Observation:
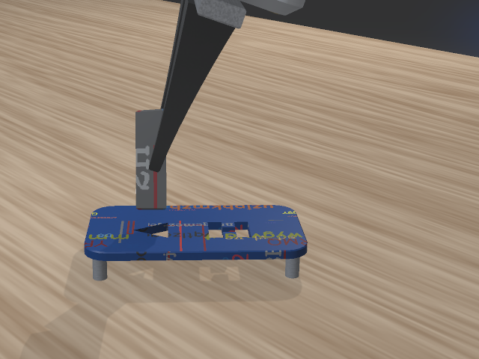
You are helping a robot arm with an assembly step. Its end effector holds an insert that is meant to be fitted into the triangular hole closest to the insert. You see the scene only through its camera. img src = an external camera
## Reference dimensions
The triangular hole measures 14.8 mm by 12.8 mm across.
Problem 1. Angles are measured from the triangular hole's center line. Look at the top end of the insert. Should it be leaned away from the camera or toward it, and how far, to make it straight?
Toward the camera, 20 degrees

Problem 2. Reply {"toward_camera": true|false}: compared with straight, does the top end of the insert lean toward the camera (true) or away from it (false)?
{"toward_camera": false}

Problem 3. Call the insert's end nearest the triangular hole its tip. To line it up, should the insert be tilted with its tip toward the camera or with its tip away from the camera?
Tilt it 20° with its tip away from the camera.

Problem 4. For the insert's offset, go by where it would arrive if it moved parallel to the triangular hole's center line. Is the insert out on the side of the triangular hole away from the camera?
Yes

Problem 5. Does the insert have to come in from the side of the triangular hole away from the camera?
Yes

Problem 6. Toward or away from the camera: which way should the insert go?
Toward the camera
